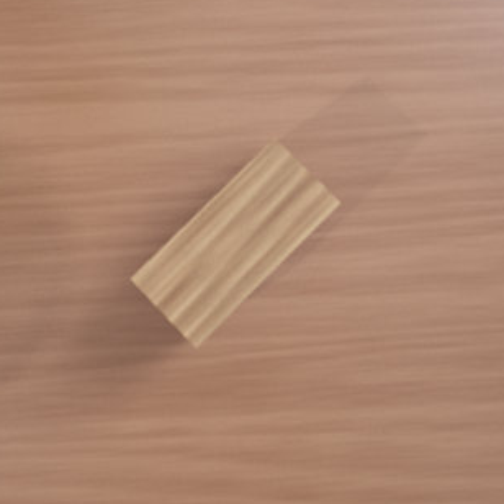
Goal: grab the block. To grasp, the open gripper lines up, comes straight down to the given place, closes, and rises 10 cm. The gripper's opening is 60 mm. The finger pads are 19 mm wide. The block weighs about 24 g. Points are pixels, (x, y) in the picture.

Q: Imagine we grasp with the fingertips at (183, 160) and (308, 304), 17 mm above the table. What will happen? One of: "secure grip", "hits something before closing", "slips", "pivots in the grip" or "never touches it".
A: secure grip
